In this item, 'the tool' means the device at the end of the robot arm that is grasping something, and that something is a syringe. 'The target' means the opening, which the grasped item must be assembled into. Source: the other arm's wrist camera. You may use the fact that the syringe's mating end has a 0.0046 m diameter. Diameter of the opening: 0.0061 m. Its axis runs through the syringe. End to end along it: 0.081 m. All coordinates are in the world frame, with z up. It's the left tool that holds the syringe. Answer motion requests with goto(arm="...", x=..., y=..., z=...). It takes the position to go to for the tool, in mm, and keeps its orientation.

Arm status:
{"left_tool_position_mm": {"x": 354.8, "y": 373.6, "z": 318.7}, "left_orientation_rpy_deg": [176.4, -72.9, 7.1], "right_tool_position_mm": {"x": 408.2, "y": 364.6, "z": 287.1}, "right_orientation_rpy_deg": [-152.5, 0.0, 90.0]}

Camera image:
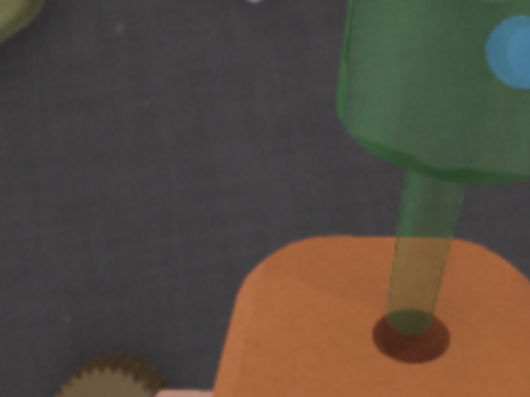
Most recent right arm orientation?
[-152.5, 0.0, 90.0]
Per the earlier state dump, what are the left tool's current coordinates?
{"x": 354.8, "y": 373.6, "z": 318.7}
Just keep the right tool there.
goto(arm="right", x=408.2, y=364.6, z=287.1)
